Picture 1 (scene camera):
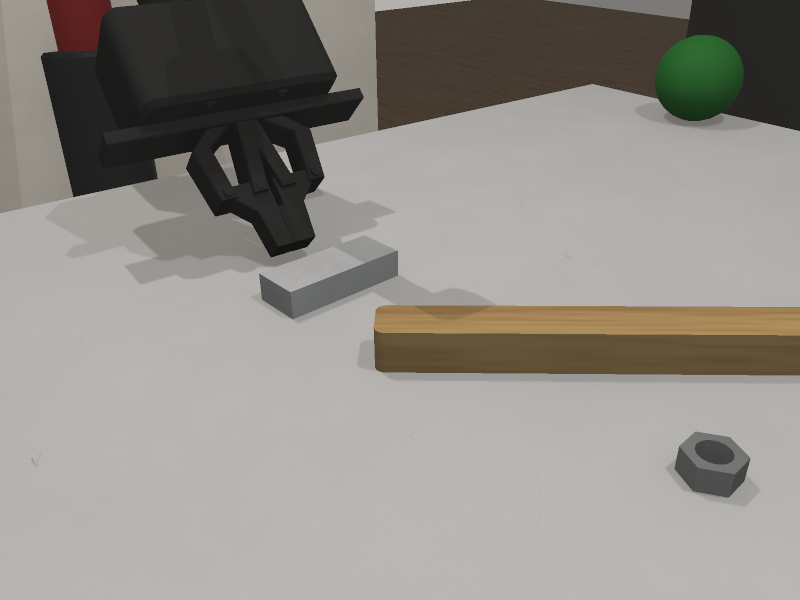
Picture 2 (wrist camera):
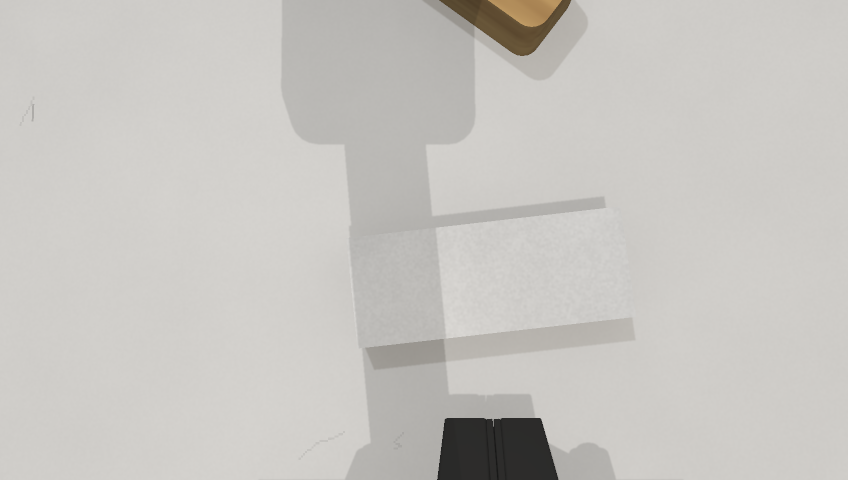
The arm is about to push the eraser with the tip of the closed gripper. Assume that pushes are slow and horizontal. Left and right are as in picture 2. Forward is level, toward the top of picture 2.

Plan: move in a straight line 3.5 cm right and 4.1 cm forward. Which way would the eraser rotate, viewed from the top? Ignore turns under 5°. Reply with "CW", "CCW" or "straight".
CCW

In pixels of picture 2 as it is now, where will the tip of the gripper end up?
[661, 230]

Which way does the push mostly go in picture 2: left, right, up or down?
up

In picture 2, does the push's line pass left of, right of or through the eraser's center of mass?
Right of it

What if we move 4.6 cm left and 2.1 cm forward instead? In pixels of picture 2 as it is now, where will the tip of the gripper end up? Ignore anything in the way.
[263, 329]
